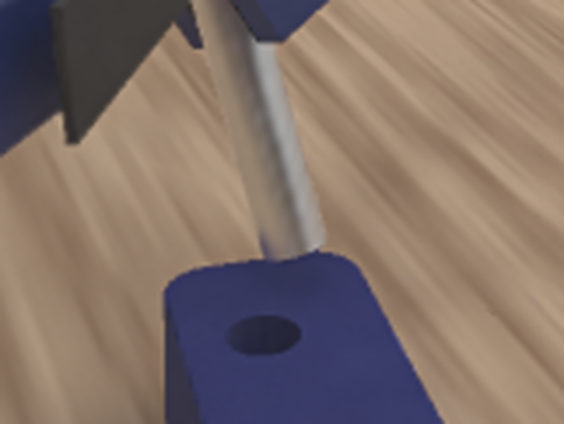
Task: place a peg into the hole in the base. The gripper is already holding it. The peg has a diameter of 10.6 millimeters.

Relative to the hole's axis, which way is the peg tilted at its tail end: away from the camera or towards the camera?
away

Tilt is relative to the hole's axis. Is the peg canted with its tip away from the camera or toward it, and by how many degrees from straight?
Tip toward the camera, 12°

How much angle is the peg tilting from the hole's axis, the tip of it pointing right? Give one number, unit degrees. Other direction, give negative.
16

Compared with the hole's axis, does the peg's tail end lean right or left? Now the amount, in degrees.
16° left

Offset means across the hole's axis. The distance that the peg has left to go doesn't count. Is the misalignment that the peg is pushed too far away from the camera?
Yes

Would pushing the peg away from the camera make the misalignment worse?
Yes
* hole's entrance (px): (263, 335)
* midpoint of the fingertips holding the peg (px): (218, 18)
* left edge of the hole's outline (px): (225, 336)
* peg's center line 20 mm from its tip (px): (264, 136)
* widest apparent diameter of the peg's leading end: 54 px
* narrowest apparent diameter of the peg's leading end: 15 px
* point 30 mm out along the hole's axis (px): (266, 156)
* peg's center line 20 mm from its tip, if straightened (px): (299, 140)
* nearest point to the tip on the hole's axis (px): (264, 303)
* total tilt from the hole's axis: 20°
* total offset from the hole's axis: 16 mm
